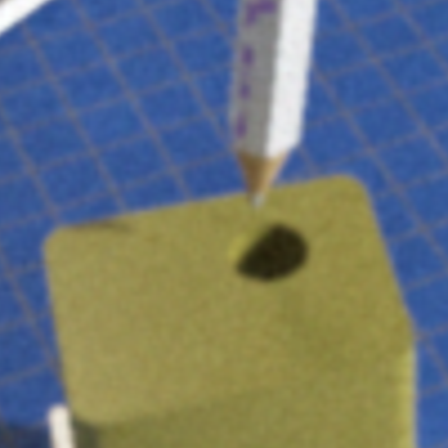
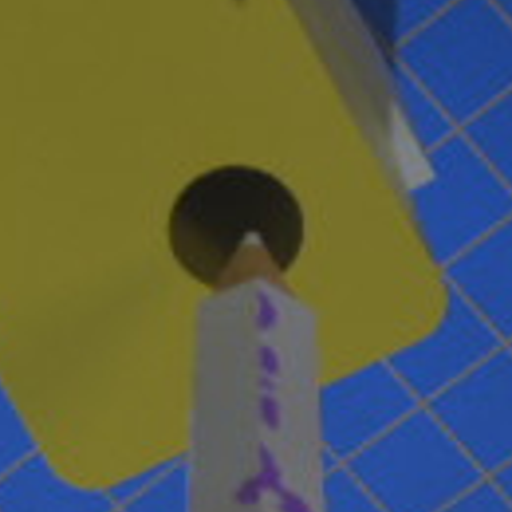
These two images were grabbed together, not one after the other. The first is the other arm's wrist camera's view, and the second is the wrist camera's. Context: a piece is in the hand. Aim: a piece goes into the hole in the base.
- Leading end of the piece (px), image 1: (254, 206)
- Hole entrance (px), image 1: (269, 252)
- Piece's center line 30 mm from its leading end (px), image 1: (273, 27)
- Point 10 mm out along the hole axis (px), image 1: (265, 191)
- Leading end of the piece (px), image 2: (251, 238)
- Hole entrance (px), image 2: (235, 229)
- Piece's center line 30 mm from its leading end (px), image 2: (253, 483)
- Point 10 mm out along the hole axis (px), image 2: (243, 279)
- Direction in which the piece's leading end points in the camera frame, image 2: [0.18, -0.40, 0.90]
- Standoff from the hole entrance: 6.6 mm
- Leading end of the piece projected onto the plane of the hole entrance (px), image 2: (246, 206)
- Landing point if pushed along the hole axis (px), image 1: (257, 245)
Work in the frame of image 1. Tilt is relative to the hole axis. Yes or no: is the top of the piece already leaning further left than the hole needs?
no
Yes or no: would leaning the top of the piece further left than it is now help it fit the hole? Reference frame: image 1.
yes
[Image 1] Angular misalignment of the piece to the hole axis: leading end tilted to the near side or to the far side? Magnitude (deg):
Far side, 5°
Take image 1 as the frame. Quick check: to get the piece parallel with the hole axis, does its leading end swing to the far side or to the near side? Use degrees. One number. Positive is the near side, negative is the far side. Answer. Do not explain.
+5
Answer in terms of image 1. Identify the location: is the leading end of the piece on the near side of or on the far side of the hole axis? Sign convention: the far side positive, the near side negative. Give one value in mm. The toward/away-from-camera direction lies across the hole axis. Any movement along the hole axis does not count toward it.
+1.2
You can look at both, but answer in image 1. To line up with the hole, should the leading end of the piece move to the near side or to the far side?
Near side
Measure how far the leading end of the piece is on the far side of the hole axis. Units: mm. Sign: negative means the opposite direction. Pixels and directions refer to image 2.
-1.6
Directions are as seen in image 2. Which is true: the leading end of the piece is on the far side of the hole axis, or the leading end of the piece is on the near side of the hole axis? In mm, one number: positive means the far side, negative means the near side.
-1.6
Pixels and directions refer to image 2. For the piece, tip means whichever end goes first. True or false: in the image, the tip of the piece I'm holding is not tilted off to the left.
True
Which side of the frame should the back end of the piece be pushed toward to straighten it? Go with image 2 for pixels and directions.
Right
